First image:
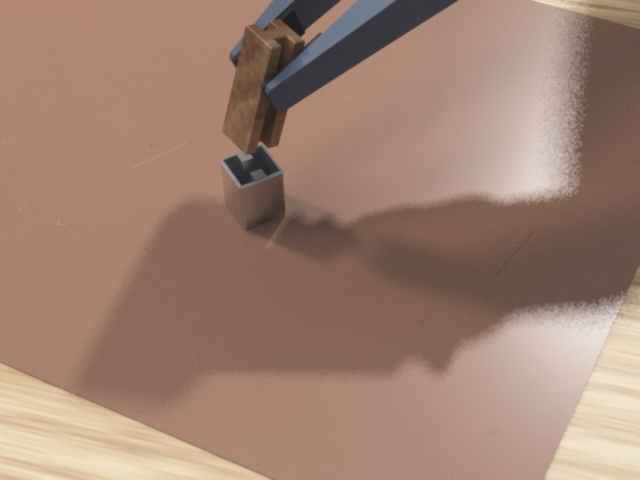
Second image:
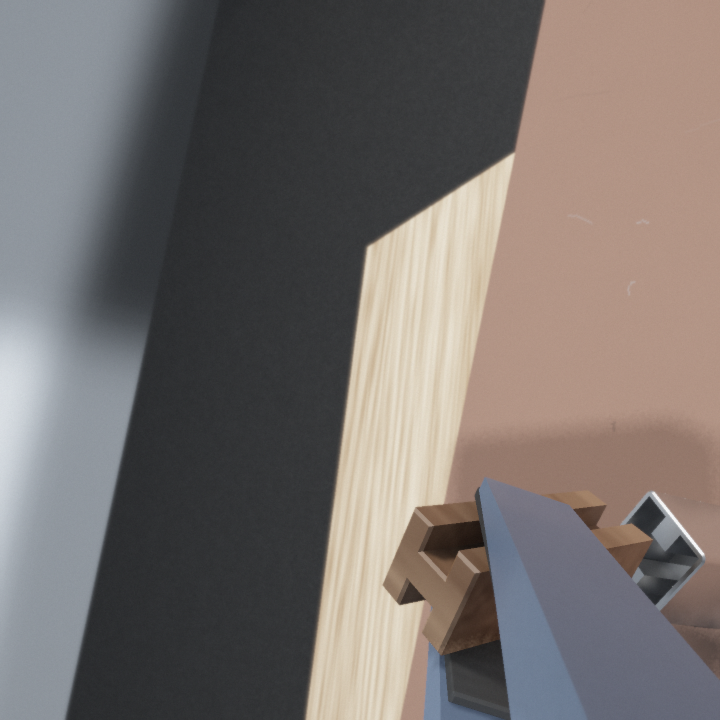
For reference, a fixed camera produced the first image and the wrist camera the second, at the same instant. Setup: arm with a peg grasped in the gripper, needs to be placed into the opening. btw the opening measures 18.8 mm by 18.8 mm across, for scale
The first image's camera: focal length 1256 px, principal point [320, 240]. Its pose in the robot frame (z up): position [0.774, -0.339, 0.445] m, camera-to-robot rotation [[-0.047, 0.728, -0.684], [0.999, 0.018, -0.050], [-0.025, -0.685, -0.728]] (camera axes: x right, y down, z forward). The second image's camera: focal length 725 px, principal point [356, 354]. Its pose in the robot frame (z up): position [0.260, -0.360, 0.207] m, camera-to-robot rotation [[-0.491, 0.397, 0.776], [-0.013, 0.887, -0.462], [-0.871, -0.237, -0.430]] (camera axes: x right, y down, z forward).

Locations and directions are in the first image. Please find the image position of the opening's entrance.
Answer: [251, 165]
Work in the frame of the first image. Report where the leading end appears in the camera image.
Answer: [249, 139]
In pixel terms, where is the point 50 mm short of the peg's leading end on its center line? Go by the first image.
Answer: [273, 41]
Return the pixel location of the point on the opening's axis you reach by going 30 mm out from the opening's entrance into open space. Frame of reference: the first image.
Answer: [247, 113]
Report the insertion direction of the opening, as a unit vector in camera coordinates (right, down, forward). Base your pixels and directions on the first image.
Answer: [0.02, 0.69, 0.73]
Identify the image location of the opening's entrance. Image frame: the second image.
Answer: [647, 554]
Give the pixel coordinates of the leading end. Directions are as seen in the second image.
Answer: [603, 546]
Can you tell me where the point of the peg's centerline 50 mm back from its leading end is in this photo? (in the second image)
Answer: [442, 576]
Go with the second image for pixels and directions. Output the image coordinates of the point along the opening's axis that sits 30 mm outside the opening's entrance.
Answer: [548, 537]
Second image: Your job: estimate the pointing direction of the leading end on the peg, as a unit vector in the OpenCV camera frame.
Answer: [0.78, 0.06, 0.63]
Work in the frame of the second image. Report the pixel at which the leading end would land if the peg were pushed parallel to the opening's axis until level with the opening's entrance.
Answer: [649, 554]
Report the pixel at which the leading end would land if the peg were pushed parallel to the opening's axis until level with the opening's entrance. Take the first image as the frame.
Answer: [252, 164]
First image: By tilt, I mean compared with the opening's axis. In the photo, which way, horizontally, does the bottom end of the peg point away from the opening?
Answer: Left
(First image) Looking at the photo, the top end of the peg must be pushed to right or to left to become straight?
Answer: left
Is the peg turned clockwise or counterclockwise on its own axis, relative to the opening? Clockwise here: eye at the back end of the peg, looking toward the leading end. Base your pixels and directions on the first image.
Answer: counterclockwise
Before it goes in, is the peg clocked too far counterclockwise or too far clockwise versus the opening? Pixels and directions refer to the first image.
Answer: counterclockwise
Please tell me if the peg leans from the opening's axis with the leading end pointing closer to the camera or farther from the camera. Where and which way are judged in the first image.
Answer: closer
